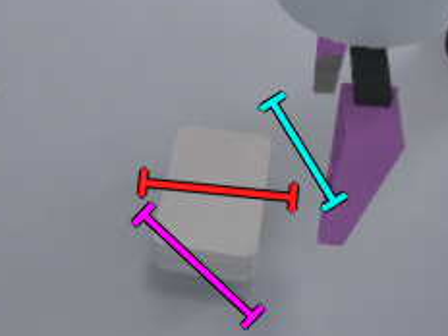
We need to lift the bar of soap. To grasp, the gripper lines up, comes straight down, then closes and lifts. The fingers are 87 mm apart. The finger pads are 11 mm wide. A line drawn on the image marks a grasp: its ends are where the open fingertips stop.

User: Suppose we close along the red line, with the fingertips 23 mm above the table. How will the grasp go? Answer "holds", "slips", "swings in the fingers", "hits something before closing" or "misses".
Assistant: holds
